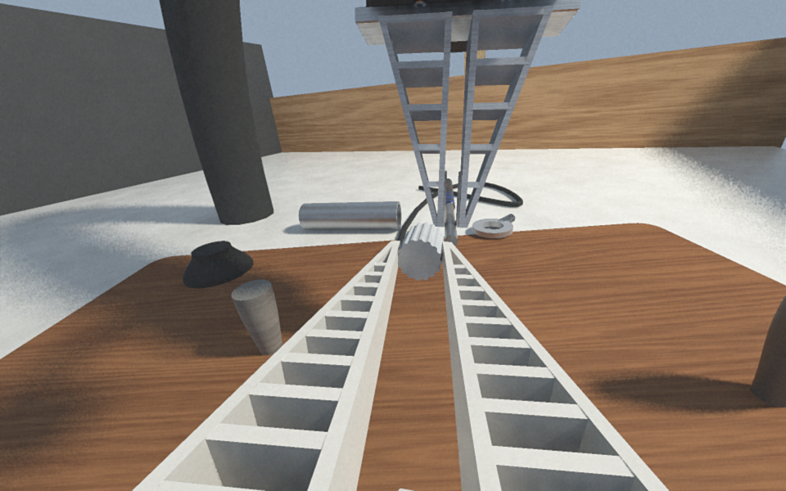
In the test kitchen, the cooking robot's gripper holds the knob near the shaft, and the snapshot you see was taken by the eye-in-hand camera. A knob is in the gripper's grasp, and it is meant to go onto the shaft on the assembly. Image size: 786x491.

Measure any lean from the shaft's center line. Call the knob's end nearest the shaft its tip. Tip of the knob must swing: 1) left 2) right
1
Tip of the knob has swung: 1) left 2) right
2
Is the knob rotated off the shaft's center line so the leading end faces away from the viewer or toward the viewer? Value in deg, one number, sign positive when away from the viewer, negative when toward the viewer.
0
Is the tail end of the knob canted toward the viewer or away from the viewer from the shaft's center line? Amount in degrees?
0°
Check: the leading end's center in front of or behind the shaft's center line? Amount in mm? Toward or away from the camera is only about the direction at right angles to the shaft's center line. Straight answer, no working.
0.1 mm in front
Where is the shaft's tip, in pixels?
[451, 241]
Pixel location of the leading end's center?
[424, 240]
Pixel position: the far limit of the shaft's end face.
[450, 247]
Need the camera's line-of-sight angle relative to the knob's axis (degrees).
22
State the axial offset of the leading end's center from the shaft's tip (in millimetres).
1.4
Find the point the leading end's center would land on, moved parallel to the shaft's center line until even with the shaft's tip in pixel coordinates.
[424, 239]
